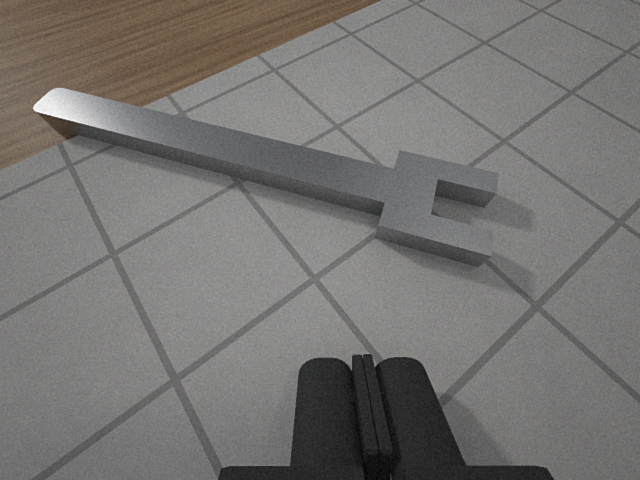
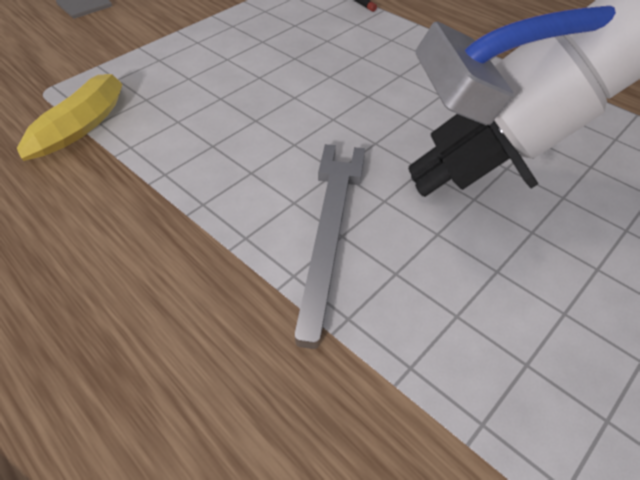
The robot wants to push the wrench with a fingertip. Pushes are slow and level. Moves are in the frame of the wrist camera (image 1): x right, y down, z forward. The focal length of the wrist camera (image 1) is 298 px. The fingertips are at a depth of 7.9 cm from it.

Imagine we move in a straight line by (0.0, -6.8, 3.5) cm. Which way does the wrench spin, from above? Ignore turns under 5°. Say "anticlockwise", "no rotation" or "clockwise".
anticlockwise
